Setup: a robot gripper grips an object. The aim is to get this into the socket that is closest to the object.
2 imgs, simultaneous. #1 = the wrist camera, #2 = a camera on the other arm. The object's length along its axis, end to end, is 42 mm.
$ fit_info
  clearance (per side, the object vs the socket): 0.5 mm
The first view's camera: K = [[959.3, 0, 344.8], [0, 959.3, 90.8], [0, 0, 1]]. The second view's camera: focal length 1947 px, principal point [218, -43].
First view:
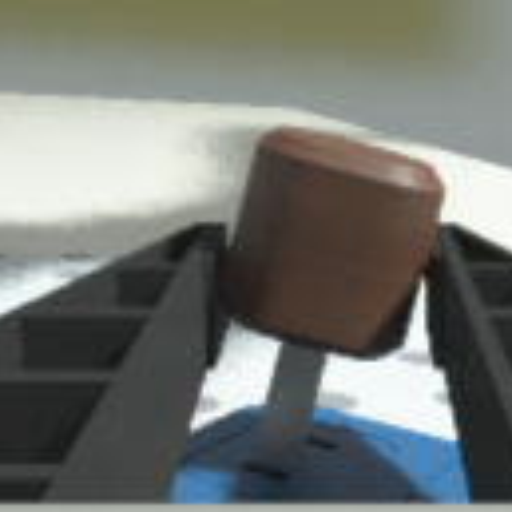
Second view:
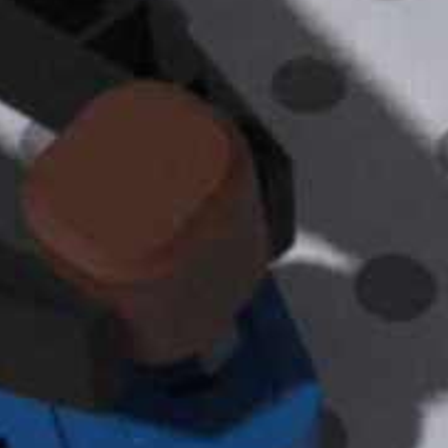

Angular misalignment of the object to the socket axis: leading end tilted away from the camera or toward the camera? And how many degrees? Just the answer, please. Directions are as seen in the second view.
Away, 7.7°
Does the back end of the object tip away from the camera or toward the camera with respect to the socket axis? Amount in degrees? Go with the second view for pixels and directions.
Toward, 7.7°
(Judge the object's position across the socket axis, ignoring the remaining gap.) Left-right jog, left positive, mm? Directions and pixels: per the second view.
1 mm
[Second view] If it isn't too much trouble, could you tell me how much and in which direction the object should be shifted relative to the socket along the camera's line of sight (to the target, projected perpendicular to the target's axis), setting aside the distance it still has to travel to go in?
2 mm toward the camera
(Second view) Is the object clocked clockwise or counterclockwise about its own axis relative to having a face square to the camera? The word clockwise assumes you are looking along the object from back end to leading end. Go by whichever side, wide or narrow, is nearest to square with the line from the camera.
Counterclockwise
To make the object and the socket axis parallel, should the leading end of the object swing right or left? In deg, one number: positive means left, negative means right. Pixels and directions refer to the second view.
8.0
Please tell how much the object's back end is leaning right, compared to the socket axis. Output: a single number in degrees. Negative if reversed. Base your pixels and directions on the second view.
-8.0
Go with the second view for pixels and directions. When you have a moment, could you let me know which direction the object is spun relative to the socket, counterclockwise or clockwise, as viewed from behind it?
Counterclockwise
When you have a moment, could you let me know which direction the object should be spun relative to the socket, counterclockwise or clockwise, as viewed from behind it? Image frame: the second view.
Clockwise
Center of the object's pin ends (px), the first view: [277, 443]
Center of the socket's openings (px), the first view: [291, 456]
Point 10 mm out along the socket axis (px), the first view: [295, 383]
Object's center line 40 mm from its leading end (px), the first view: [352, 160]
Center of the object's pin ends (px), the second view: [186, 331]
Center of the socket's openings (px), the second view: [178, 348]
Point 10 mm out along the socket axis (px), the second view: [176, 304]
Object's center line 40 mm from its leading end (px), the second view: [135, 176]
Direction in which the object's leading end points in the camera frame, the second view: [0.14, 0.61, 0.78]
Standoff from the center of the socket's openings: 2 mm
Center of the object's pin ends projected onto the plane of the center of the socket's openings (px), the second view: [186, 338]
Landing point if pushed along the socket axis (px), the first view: [276, 455]
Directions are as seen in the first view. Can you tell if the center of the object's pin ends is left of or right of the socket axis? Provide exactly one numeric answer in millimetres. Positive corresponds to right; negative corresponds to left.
-2
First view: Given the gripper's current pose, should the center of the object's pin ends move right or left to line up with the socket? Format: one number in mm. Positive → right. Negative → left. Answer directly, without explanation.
2
